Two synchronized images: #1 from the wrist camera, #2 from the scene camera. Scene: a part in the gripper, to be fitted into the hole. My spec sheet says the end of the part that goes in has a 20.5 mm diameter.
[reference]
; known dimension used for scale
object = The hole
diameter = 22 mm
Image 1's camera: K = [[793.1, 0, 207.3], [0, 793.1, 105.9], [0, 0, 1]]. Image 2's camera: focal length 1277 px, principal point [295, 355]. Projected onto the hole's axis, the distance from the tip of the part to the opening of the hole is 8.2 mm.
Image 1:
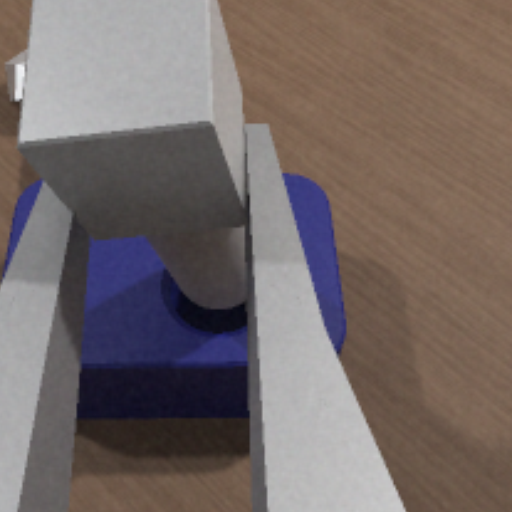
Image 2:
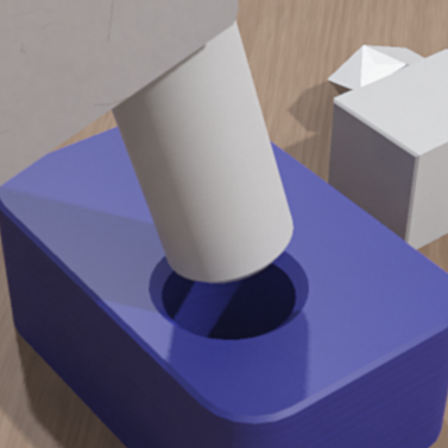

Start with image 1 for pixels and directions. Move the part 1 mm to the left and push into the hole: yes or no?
No. Swing the part's tail end 10° to the right and 11° further from the camera, pivoting on its tip. Then make that move, and push it straight in.
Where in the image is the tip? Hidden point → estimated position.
[221, 265]
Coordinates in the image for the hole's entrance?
[217, 284]
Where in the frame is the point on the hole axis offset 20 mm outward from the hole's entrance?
[218, 236]
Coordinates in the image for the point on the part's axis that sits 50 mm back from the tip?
[173, 167]
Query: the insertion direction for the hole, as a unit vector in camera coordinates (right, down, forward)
[0.00, 0.66, 0.75]
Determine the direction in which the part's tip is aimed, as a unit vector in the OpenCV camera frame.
[0.18, 0.50, 0.85]
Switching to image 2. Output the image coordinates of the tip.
[232, 248]
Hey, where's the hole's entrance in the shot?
[229, 285]
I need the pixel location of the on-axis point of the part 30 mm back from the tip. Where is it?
[179, 86]
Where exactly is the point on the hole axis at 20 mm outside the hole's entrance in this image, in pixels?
[229, 185]
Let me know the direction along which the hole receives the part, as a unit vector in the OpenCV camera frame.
[-0.04, 0.72, 0.69]
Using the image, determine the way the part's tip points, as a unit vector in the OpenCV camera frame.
[0.22, 0.72, 0.66]
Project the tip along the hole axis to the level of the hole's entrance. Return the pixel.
[232, 287]
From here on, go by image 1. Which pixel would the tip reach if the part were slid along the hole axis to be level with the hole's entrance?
[221, 284]
